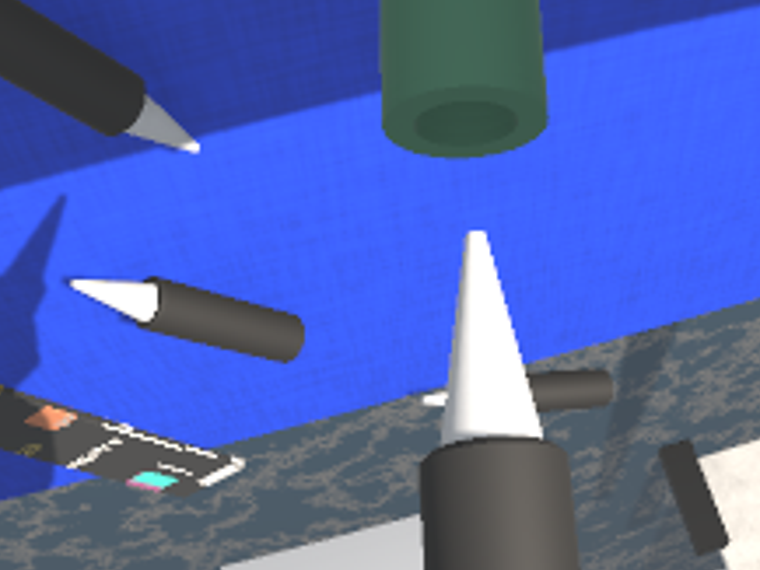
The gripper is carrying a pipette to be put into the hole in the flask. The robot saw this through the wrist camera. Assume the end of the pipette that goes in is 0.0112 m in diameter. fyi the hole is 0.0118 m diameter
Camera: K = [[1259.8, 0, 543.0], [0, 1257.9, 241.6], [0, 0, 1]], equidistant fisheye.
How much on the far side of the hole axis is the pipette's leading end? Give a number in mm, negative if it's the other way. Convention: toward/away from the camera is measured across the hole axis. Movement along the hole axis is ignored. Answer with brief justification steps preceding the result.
Tip at (475, 235), hole at (465, 124)
Gap along the axis ≈ 11.6 mm
Pushed straight in, it lands at (469, 141)
Its miss has a component of 17.2 px farther from the camera
Scale that way ≈ 3.76 px/mm
Offset = 17.2 / 3.76 = 4.6 mm
Answer: 4.6
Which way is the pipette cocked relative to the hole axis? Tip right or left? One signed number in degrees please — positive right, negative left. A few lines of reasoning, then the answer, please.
Tip at (475, 235)
30 mm back along its center line: (496, 497)
If it were straight, that would be at (492, 503)
The difference has a component of 4.4 px right
At about 9.65 px/mm, that's 4.4 / 9.65 = 0.5 mm
Its tail end leans asin(0.5 / 30) = 1° that way, so its tip points left
Answer: -1
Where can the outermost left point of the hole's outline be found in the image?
(413, 127)
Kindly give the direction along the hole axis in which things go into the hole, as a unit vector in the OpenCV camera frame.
[-0.07, -0.94, 0.34]
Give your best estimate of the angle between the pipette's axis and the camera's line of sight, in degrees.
64
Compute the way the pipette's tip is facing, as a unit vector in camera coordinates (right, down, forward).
[-0.09, -0.90, 0.42]
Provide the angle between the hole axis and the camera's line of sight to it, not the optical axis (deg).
64
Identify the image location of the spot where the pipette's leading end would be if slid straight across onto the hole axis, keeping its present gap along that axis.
(471, 220)
